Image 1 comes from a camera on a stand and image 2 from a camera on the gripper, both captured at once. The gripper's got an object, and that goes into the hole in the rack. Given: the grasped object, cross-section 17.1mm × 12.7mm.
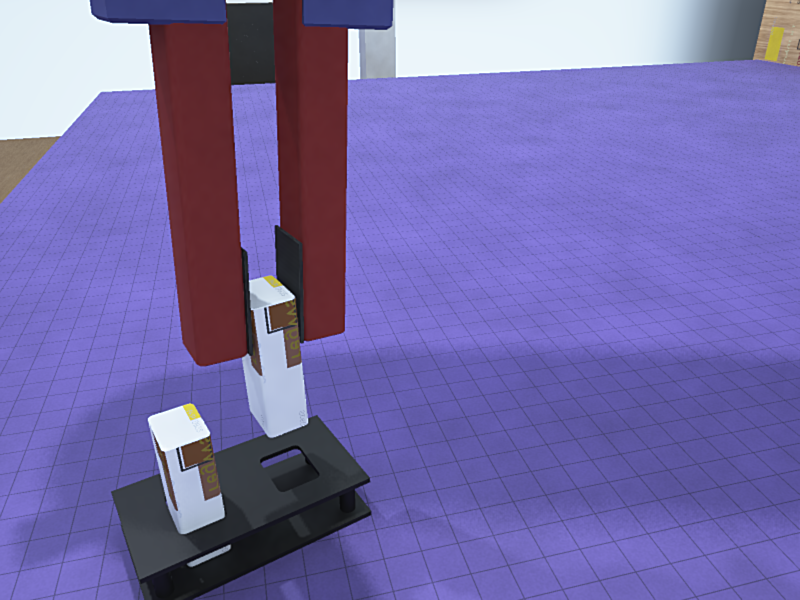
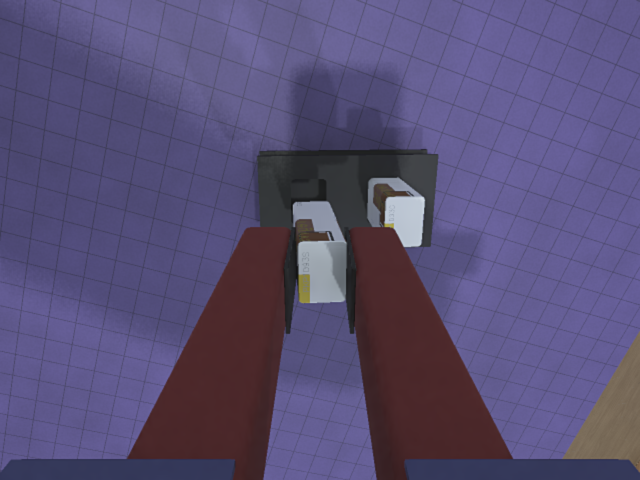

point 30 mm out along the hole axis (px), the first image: (280, 388)
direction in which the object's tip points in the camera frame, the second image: [-0.08, -0.32, 0.95]
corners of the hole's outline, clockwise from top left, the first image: (258, 459), (297, 443), (321, 476), (280, 493)
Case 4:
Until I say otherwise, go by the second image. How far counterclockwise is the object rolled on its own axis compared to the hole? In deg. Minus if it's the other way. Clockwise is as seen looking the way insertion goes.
0
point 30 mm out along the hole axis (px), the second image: (313, 225)
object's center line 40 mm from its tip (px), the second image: (321, 268)
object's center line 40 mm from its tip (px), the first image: (263, 300)
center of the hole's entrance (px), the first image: (289, 467)
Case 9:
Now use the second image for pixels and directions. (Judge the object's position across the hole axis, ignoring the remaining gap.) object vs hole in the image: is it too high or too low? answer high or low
low
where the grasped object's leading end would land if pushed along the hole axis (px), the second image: (309, 212)
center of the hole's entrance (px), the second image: (308, 202)
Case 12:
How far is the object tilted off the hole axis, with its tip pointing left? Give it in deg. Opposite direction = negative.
1
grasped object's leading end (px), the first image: (278, 416)
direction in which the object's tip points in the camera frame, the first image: [0.02, 0.88, 0.47]
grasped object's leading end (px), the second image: (311, 225)
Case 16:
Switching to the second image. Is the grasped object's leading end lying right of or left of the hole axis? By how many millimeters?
right, 0.1 mm
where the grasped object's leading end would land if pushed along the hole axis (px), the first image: (283, 460)
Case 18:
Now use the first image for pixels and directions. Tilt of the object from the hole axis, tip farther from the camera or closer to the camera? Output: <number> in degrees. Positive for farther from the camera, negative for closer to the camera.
1
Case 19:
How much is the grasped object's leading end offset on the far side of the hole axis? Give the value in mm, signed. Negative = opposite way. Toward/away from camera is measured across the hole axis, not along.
3.7
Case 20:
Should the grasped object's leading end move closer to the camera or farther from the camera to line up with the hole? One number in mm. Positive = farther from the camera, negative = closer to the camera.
-3.7
